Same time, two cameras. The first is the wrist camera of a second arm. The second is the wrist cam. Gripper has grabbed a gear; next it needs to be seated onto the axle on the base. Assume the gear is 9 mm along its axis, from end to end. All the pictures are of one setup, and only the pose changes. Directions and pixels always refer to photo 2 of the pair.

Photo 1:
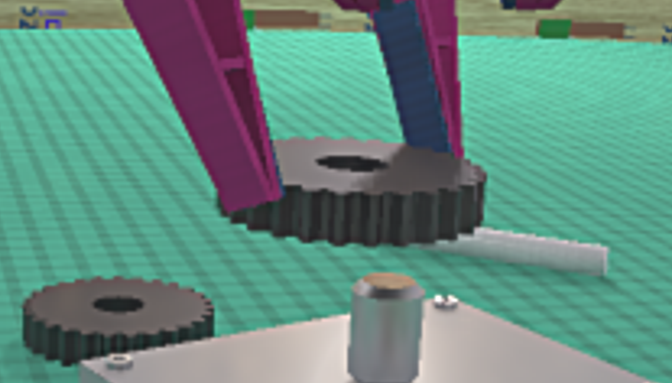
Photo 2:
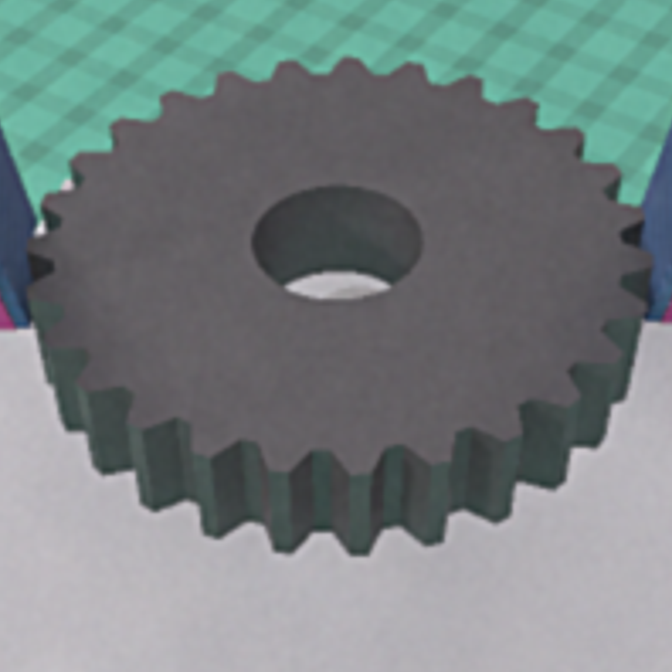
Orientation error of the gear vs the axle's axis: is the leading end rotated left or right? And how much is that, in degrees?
0.0 degrees
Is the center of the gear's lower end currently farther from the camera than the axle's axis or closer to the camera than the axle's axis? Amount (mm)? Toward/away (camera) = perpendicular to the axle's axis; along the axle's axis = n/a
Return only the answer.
12 mm closer
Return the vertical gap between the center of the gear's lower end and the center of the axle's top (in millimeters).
10

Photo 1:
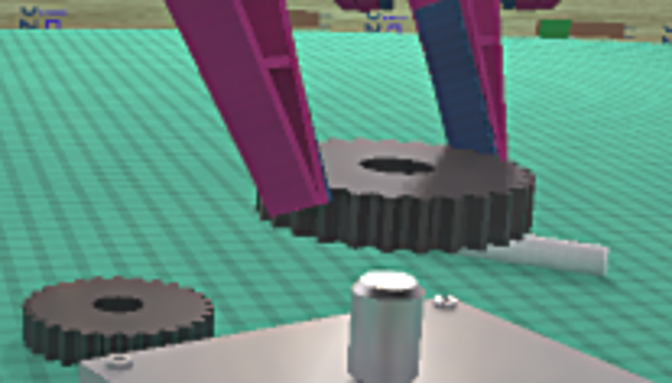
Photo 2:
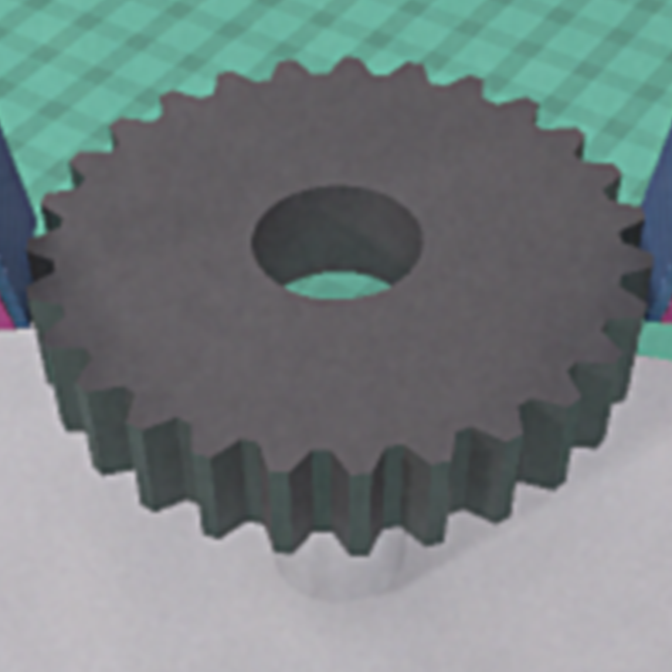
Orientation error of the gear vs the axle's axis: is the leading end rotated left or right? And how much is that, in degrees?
0.0 degrees
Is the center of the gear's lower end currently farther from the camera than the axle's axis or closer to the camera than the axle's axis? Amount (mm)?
0 mm
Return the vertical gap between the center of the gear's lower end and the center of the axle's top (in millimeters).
12

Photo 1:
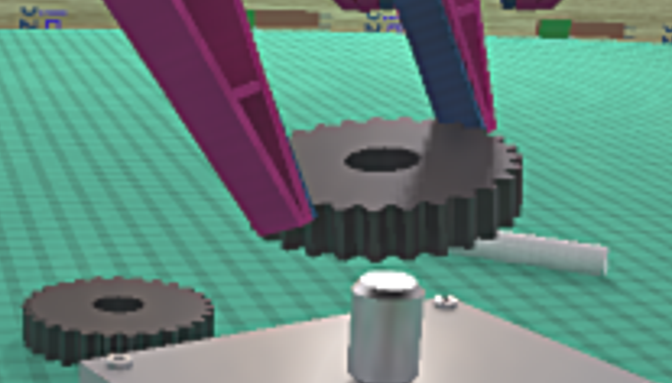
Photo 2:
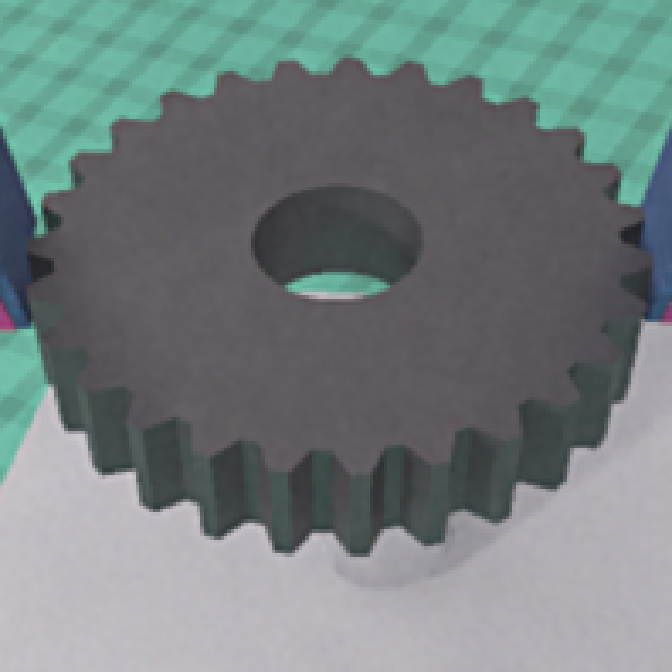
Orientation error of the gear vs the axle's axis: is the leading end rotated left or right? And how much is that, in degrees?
9.5 degrees left
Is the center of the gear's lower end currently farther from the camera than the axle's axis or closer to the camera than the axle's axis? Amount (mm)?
2 mm closer
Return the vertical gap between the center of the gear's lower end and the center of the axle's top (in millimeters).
13

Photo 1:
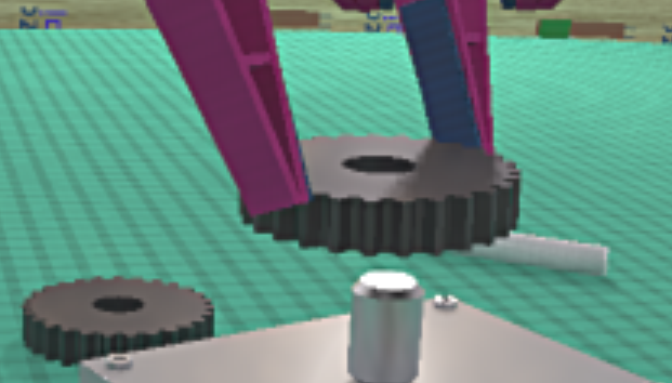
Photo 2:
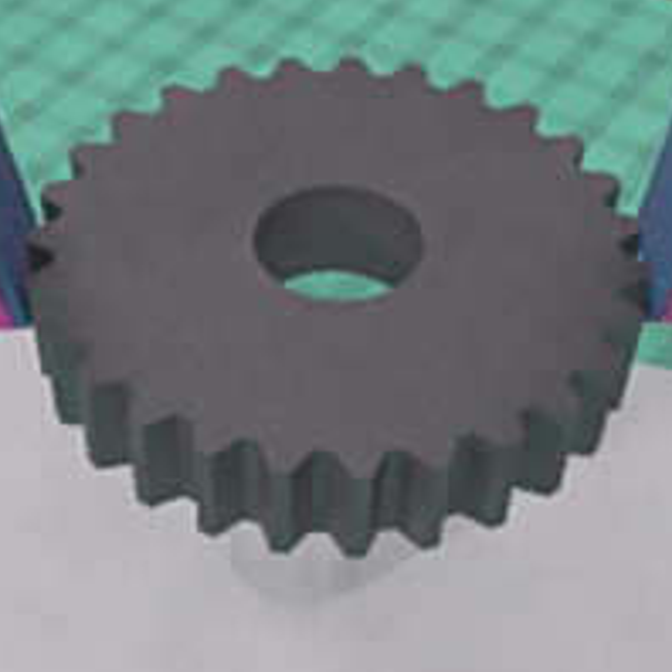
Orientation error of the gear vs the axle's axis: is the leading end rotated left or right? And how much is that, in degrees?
2.4 degrees left
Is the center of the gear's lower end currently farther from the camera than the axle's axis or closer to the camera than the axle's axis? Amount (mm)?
0 mm
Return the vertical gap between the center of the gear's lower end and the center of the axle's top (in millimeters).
13
